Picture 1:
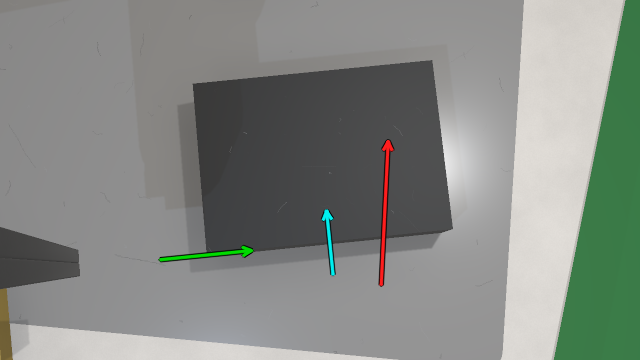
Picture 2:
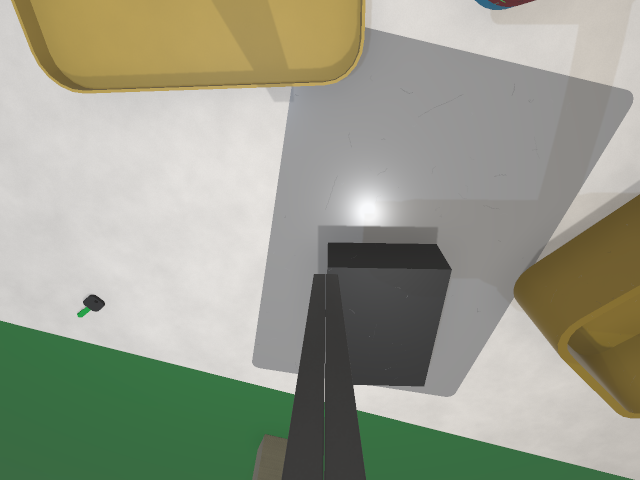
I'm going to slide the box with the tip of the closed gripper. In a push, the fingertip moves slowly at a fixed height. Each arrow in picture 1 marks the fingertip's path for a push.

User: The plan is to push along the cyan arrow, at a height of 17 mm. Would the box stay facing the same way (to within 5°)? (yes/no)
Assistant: yes
